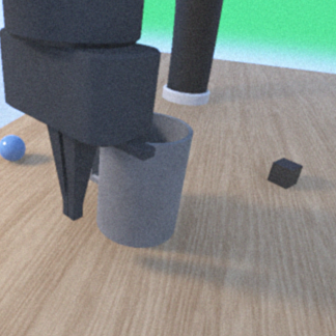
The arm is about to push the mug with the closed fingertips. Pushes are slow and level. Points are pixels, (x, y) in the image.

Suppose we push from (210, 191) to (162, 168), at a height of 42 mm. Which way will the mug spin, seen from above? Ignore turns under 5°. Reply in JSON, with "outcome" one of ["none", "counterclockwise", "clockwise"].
{"outcome": "counterclockwise"}
